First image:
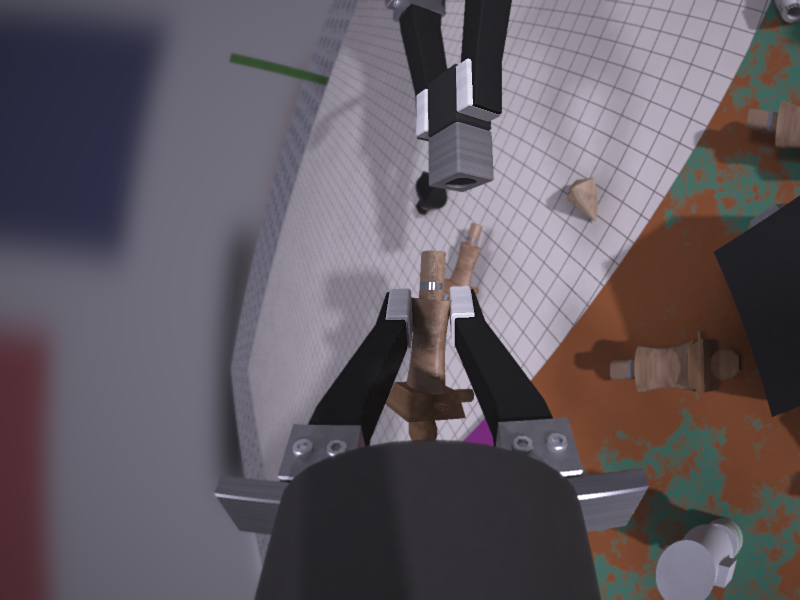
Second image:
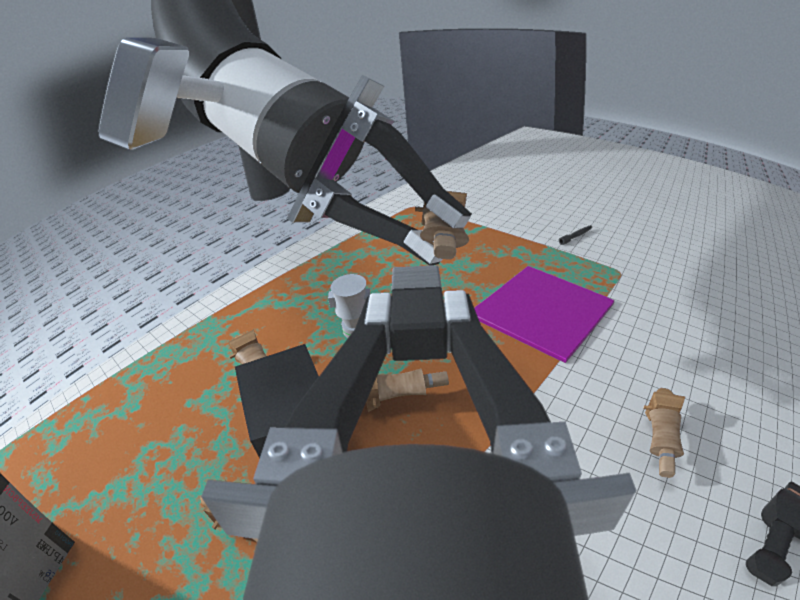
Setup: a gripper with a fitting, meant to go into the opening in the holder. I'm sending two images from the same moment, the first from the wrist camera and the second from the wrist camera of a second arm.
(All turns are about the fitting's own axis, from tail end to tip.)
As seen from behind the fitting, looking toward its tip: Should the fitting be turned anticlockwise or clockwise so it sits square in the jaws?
anticlockwise

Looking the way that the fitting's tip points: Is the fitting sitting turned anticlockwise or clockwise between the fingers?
clockwise

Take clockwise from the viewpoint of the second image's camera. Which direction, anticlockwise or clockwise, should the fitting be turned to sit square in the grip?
clockwise

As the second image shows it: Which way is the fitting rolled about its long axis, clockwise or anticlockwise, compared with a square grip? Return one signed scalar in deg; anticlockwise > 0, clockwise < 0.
26
